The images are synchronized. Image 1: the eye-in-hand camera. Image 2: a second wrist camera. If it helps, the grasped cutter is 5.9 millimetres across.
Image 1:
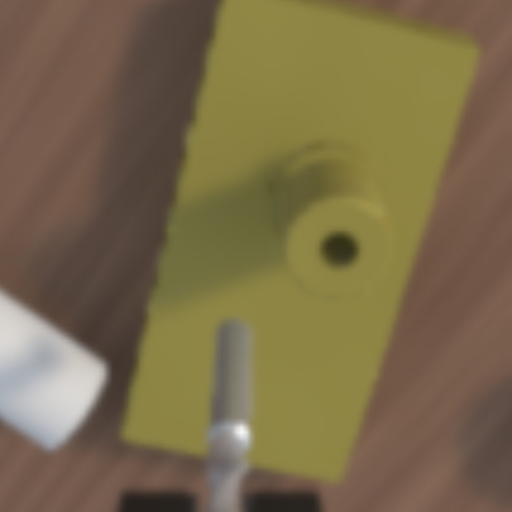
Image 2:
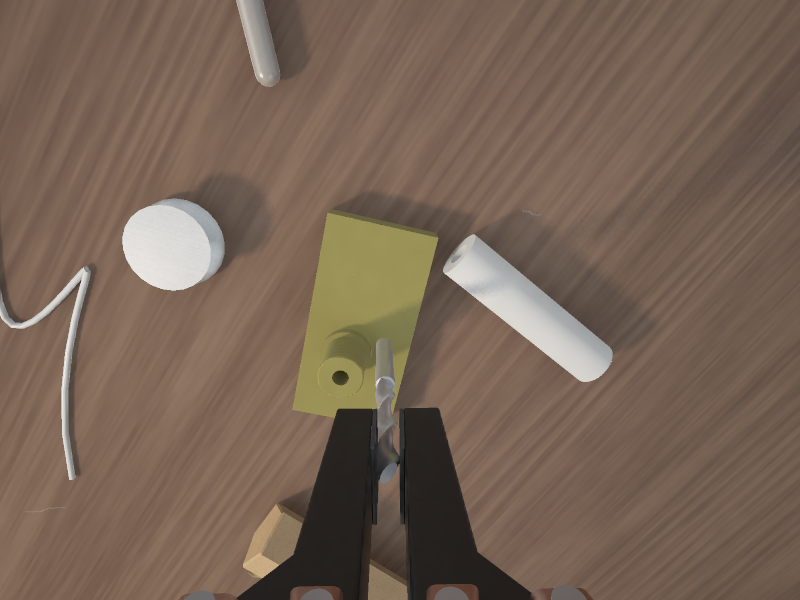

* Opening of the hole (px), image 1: x=338, y=250
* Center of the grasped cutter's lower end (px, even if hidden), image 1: x=234, y=333
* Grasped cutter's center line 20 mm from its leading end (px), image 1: x=231, y=396
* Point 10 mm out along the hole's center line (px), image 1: x=344, y=275
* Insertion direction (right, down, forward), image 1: [0.00, -0.54, 0.84]
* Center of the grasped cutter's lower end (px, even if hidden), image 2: x=383, y=344
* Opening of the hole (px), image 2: x=340, y=377
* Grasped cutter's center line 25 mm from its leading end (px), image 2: x=385, y=374
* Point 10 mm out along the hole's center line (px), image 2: x=337, y=391
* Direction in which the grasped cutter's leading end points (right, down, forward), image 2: [-0.05, -0.29, 0.96]
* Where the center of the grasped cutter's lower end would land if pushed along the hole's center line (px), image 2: x=383, y=343
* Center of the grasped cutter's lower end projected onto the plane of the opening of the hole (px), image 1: x=234, y=329
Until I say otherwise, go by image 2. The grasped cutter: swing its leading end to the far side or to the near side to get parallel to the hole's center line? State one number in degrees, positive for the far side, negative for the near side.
-2
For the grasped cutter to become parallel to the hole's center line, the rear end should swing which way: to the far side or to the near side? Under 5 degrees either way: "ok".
ok
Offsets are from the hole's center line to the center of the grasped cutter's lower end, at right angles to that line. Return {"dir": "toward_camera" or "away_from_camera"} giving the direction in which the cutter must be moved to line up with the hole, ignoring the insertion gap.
{"dir": "away_from_camera"}
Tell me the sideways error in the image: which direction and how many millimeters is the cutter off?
Right, 14 mm
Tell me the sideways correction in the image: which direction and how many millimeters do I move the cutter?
Left, 14 mm
